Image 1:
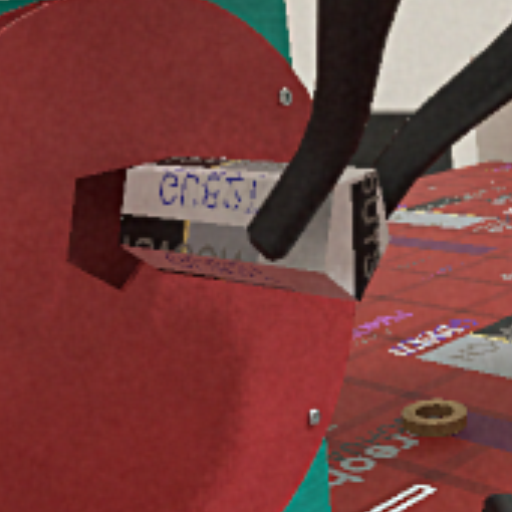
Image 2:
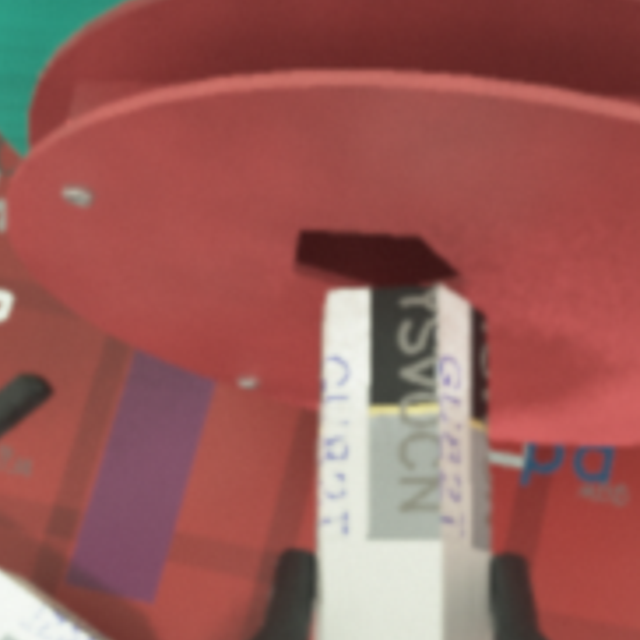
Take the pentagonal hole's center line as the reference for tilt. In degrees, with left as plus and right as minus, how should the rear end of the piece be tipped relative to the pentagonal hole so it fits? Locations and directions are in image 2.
+8°
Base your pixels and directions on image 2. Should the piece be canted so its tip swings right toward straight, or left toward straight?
Right
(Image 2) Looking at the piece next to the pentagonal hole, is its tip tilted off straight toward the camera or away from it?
Its tip is tilted off toward the camera.
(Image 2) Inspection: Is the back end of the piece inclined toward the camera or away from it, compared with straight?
The back end is inclined 2° away from the camera.
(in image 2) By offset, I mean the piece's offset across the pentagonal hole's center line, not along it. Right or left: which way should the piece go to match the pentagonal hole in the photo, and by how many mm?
Left, 4.1 mm
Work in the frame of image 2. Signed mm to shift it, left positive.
4.1 mm
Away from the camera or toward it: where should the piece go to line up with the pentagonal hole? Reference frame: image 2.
Away from it
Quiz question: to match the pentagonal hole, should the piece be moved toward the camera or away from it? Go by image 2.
Away from it
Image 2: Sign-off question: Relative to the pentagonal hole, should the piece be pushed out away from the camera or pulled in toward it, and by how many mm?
Out away from the camera, 3.2 mm
